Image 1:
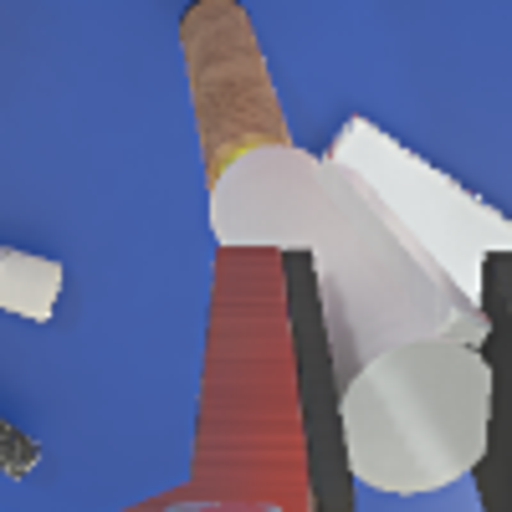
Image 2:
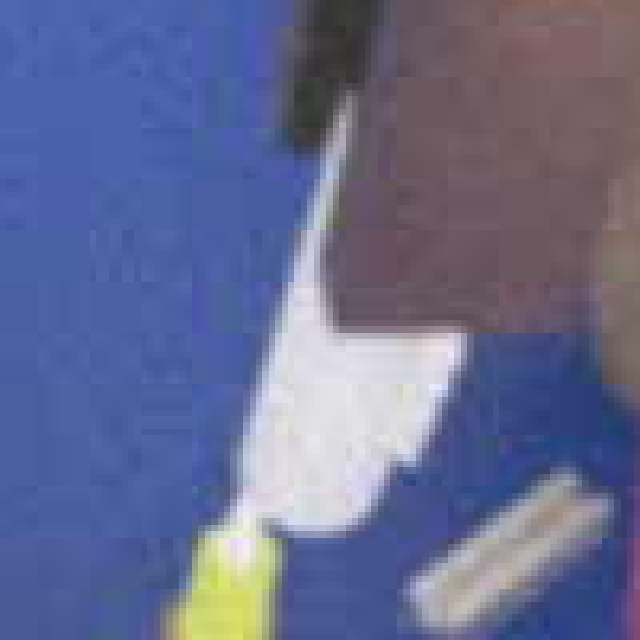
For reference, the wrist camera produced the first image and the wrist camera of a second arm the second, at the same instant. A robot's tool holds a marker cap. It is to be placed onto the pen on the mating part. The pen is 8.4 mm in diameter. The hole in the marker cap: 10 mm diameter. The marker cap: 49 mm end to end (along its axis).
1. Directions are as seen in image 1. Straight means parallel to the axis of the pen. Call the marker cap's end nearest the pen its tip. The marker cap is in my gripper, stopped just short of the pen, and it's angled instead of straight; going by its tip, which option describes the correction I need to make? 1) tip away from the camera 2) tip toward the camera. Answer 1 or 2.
1
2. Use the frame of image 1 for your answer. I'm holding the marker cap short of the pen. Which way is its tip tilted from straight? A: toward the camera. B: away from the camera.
A
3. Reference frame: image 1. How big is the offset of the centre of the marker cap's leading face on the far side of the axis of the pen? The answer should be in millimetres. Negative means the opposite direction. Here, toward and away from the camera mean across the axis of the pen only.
-4.9
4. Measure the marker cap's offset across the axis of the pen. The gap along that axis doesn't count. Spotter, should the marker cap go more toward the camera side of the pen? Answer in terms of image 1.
No
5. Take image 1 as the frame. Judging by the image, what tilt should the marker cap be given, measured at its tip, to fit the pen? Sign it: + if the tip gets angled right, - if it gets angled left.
8°
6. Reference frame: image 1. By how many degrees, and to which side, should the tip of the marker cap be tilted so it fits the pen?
8° to the right
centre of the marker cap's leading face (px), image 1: (271, 204)
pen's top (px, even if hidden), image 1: (270, 239)
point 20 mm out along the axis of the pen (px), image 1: (290, 312)
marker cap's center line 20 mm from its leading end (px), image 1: (321, 276)
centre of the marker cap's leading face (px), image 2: (308, 474)
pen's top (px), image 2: (252, 498)
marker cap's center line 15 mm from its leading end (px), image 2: (339, 381)
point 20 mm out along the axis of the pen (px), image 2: (287, 351)
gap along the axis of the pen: 2.8 mm
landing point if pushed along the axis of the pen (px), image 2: (303, 493)
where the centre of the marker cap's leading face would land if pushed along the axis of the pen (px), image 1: (269, 195)
